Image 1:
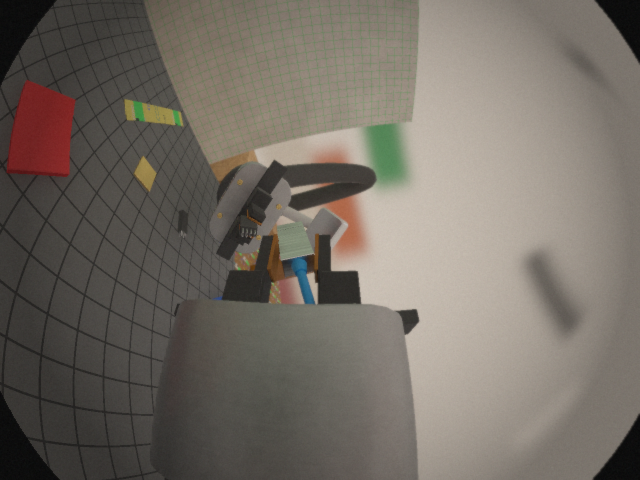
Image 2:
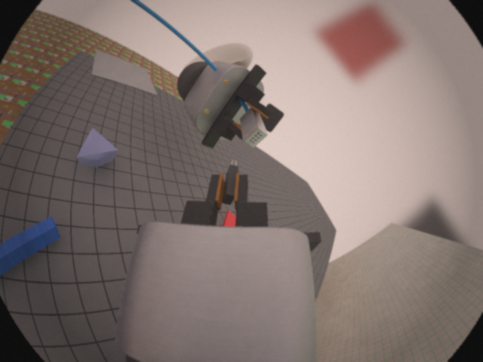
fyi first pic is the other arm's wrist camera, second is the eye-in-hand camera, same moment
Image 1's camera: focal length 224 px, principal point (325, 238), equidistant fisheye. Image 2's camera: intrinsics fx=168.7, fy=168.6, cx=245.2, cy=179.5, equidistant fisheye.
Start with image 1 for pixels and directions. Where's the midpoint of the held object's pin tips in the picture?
(248, 234)
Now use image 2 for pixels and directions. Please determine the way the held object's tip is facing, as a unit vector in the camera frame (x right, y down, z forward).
[0.03, -0.74, 0.67]
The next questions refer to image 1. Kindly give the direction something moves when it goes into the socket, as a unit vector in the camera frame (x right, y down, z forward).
[0.24, 0.45, -0.86]
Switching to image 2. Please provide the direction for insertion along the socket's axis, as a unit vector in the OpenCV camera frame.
[-0.09, -0.72, 0.69]
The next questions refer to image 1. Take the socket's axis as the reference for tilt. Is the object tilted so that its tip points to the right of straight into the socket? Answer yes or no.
yes
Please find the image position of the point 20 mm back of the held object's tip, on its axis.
(248, 224)
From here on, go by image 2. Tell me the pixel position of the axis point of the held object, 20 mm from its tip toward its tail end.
(230, 184)
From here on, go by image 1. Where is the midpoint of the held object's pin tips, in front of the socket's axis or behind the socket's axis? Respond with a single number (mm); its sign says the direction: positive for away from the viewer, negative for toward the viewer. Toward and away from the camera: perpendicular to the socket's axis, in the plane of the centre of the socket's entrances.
4
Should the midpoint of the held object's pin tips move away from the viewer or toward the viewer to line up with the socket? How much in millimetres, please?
toward, 4 mm
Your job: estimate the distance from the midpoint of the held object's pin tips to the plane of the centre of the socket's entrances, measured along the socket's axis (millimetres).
4 mm
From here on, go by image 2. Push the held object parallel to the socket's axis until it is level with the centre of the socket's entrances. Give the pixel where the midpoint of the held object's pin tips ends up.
(232, 161)
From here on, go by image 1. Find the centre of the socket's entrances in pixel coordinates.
(290, 230)
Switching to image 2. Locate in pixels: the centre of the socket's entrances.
(255, 138)
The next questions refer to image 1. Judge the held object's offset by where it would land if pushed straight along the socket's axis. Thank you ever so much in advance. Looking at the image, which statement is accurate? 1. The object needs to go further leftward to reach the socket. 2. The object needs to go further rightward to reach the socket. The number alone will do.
2
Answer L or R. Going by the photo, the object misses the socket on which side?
L
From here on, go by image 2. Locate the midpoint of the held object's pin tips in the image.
(232, 164)
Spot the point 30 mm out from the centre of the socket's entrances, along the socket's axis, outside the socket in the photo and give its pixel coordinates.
(263, 166)
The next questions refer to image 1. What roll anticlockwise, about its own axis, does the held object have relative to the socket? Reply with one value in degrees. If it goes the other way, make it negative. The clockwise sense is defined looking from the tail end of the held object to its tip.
22
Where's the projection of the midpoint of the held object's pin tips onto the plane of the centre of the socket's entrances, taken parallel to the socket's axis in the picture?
(248, 237)
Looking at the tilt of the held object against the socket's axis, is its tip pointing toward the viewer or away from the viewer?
toward
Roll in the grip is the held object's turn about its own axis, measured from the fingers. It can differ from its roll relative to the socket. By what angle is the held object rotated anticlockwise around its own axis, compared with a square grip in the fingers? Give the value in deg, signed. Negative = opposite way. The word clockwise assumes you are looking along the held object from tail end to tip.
-23
